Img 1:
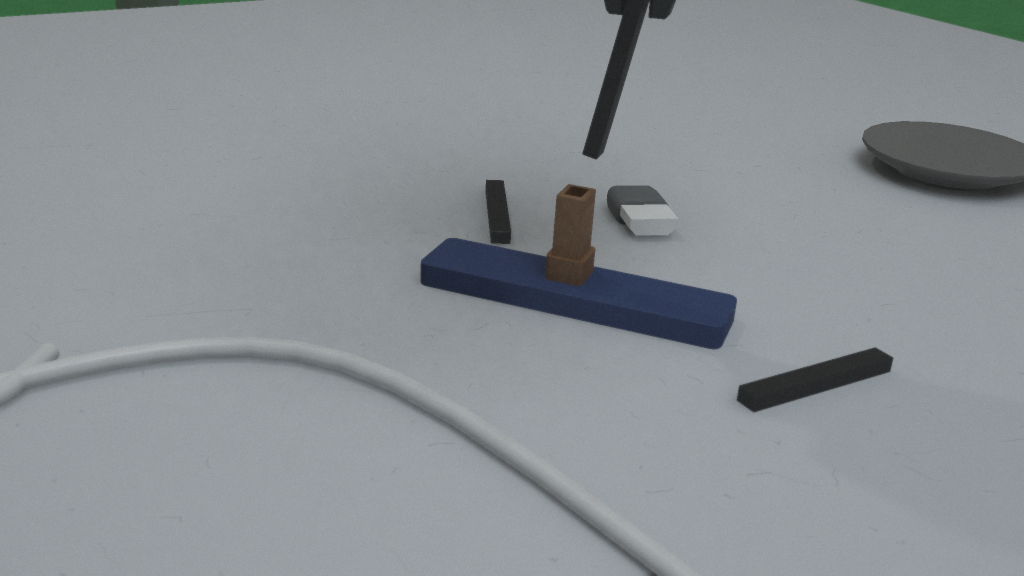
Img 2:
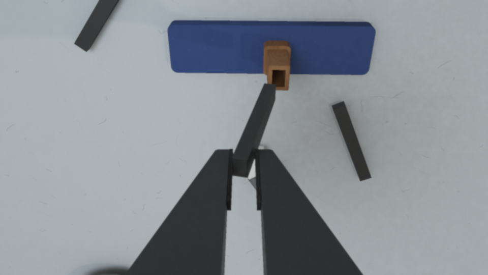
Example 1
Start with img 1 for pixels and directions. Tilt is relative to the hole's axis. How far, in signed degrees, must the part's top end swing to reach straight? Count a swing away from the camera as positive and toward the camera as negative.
+3.0°
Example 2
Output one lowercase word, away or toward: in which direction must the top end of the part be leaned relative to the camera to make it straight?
away
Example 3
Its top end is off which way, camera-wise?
Toward the camera.
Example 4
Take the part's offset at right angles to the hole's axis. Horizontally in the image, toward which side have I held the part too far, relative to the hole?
The right.
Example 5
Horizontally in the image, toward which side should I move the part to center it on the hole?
The left.
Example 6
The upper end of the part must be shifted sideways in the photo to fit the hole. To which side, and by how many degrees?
Left, 10.6°
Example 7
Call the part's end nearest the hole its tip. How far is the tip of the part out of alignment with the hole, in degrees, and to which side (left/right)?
10.6 degrees, left
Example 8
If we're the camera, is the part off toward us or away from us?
toward us
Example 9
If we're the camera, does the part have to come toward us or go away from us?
away from us
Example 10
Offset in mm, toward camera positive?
1.3 mm
